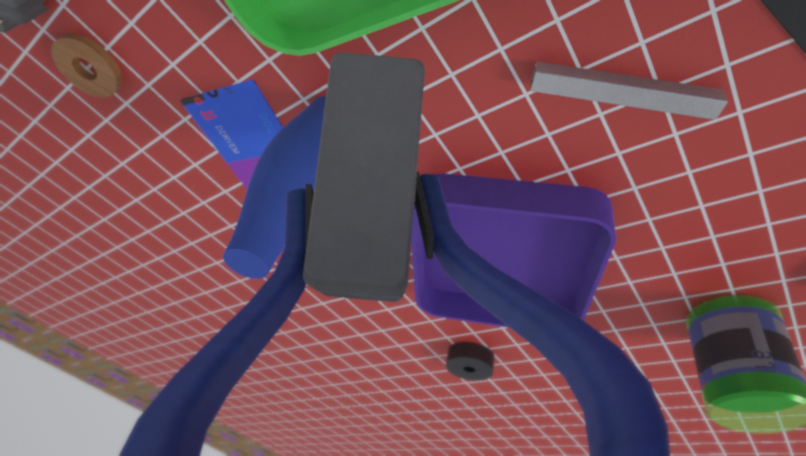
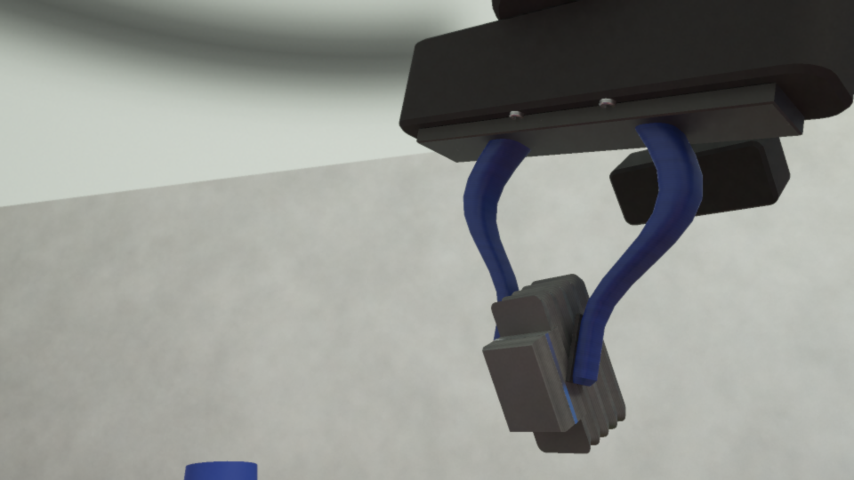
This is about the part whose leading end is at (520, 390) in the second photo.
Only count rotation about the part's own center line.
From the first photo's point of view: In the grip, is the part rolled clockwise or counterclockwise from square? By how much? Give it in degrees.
Clockwise, 12.5°

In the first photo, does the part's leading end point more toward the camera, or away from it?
Away
